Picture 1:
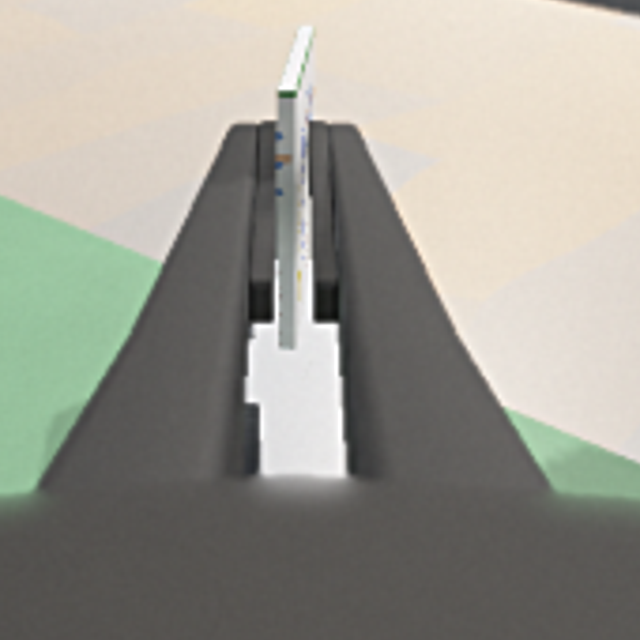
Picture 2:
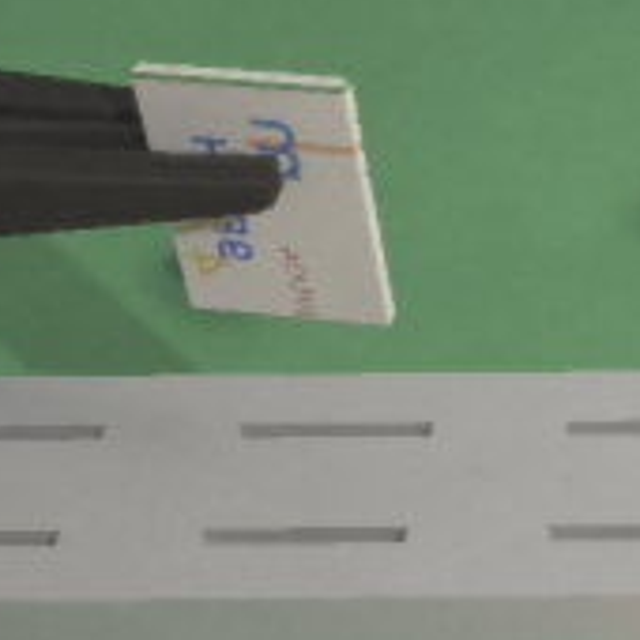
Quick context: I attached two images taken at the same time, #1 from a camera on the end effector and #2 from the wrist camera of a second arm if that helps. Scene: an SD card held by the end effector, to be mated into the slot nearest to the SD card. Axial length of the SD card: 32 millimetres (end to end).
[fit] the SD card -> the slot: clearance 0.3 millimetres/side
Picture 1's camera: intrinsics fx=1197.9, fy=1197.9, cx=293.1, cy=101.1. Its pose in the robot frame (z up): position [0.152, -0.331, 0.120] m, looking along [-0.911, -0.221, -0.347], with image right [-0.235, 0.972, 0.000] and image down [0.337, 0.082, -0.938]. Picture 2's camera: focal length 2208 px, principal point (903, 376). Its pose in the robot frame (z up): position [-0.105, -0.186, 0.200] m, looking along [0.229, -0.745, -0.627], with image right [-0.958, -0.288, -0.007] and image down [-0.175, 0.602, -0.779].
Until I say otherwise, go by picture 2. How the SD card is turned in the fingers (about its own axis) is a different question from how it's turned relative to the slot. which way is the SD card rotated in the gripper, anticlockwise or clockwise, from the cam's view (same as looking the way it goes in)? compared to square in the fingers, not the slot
clockwise

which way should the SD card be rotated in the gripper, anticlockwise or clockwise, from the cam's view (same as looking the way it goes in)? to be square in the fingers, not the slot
anticlockwise

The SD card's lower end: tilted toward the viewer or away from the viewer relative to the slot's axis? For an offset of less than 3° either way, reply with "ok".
ok

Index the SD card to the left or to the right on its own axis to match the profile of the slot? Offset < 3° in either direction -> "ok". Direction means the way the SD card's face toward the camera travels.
right

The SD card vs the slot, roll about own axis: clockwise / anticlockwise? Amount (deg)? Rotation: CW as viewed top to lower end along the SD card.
clockwise, 9°

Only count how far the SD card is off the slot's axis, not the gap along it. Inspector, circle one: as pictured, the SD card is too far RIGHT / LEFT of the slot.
Left

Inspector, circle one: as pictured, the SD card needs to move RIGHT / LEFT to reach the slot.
Right

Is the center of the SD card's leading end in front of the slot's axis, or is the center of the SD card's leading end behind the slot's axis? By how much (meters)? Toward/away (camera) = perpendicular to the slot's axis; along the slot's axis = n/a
in front, 0.0058 m

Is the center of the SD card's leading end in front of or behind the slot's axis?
in front
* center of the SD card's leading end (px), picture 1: (297, 298)
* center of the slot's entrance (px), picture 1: (251, 456)
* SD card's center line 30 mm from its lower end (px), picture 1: (297, 71)
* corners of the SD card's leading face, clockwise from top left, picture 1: (297, 253), (313, 254), (296, 351), (278, 350)
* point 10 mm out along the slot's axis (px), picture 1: (250, 391)
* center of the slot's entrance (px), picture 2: (334, 430)
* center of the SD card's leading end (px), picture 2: (293, 311)
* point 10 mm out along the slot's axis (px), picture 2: (320, 367)
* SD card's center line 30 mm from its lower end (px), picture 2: (243, 90)
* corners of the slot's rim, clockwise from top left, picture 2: (238, 424), (434, 422), (430, 436), (233, 438)
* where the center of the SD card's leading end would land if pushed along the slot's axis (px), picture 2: (327, 461)
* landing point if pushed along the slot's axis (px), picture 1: (296, 453)

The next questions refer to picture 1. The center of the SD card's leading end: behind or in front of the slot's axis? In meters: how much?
behind, 0.0006 m
